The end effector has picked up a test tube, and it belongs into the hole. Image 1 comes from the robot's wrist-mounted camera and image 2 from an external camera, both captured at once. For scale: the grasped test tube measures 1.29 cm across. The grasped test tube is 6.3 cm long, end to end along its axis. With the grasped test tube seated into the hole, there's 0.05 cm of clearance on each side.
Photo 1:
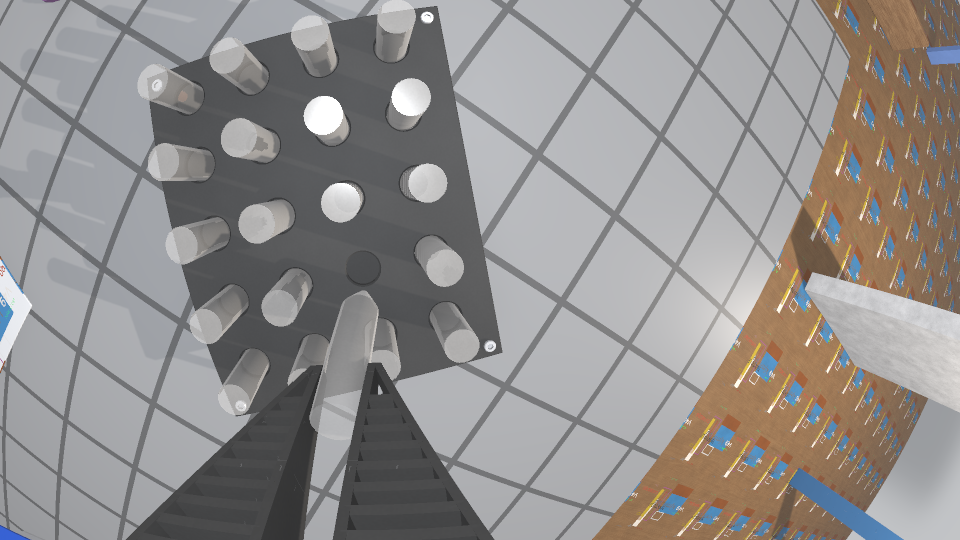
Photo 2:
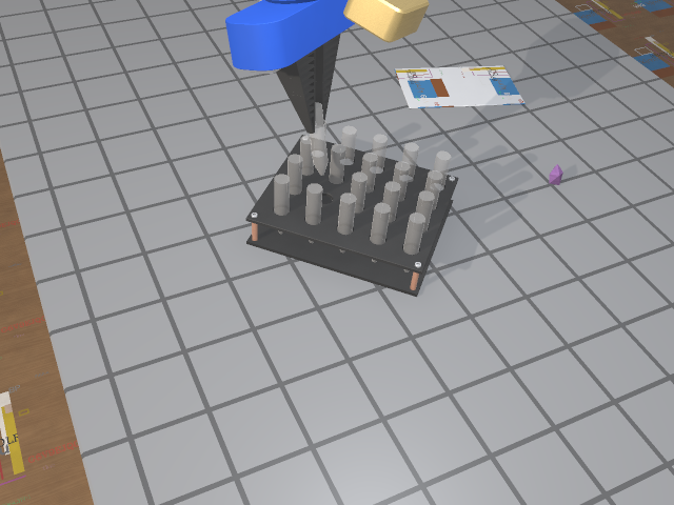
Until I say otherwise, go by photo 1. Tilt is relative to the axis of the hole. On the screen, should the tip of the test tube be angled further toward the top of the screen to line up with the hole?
No

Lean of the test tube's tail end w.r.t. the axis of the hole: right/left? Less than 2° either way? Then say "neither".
left

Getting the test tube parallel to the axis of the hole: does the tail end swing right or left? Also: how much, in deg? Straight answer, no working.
right, 7°

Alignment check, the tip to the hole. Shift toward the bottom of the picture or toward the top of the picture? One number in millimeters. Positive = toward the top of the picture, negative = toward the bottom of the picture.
4.4

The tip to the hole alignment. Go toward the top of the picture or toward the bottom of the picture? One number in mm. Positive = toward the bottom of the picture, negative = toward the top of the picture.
-4.4
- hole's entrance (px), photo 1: (362, 268)
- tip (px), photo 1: (363, 294)
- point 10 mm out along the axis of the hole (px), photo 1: (362, 273)
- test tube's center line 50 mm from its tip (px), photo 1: (342, 388)
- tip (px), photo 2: (322, 174)
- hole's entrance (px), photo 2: (324, 198)
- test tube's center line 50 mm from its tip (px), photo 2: (315, 119)
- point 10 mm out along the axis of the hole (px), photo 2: (325, 189)
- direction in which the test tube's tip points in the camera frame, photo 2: [0.10, 0.84, 0.53]
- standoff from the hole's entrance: 25.2 mm
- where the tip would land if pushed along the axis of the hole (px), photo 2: (320, 196)
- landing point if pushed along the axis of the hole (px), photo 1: (364, 279)

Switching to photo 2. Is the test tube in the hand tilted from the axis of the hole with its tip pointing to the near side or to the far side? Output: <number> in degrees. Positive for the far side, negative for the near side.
-14

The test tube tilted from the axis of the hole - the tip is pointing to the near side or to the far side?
near side

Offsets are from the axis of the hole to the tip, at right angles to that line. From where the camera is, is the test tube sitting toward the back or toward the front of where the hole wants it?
back

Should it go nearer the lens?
Yes
